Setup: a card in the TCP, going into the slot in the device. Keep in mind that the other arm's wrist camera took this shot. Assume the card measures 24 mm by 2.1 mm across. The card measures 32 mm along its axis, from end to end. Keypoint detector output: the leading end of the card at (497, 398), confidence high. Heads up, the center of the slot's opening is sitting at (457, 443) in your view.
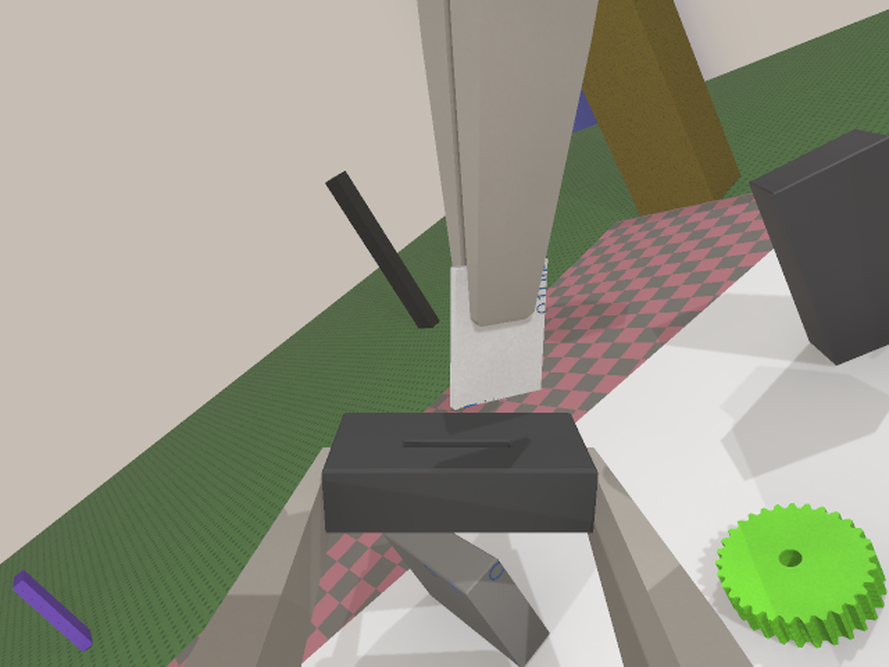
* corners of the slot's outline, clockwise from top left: (404, 440), (509, 440), (510, 446), (404, 446)
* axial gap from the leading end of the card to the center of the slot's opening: 1.13 cm
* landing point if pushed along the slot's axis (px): (495, 442)
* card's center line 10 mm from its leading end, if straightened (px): (498, 358)

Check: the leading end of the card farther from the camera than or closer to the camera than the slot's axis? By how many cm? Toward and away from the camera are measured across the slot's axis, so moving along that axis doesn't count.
0.11 cm farther

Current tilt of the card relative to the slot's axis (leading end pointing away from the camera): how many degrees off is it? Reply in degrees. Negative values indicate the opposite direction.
-0.3

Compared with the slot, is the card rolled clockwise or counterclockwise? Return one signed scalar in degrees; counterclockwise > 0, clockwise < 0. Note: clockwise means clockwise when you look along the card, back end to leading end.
29.4

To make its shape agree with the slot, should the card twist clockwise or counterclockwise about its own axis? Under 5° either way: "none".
clockwise
